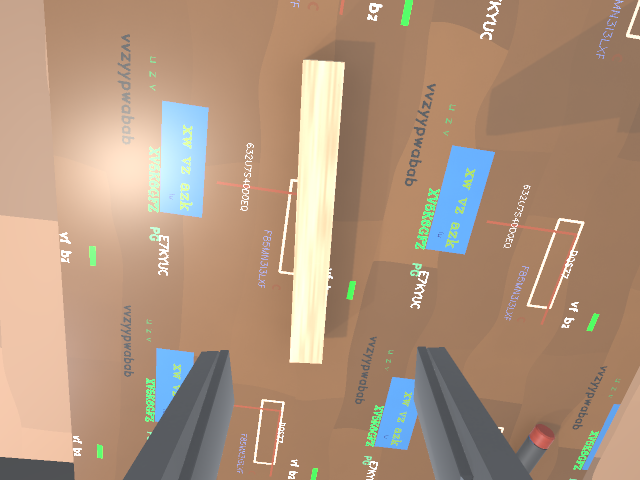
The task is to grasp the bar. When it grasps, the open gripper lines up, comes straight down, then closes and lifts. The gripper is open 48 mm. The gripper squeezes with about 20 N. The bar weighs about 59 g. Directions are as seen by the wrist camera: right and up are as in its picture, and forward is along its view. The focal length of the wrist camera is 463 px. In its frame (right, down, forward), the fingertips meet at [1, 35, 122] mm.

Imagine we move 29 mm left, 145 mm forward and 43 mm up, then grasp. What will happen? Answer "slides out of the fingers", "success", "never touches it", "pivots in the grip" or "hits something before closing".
hits something before closing
